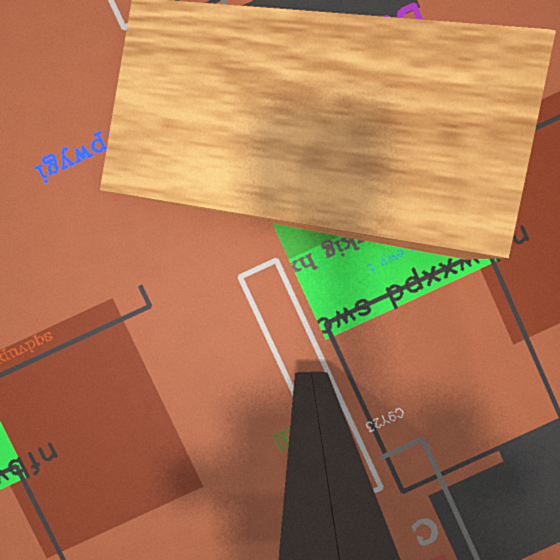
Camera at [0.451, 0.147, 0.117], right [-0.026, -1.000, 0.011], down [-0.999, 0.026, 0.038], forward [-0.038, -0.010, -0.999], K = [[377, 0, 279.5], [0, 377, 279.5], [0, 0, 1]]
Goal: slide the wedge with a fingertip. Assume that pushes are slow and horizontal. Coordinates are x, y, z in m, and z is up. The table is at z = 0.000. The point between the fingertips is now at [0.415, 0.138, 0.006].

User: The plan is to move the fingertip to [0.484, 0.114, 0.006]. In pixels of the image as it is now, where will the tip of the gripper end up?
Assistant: [387, 149]

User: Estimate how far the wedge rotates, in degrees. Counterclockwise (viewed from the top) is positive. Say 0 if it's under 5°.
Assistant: 20
